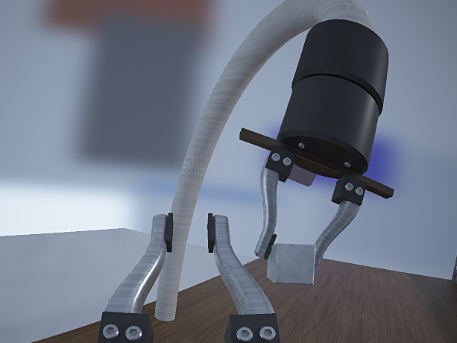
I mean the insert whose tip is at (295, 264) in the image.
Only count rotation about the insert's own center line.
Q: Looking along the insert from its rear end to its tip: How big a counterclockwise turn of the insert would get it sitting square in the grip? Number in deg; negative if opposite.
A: 18
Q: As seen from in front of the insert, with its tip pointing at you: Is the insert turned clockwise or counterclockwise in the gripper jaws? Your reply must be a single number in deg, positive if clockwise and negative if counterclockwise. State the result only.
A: -18
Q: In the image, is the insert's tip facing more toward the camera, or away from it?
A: Toward
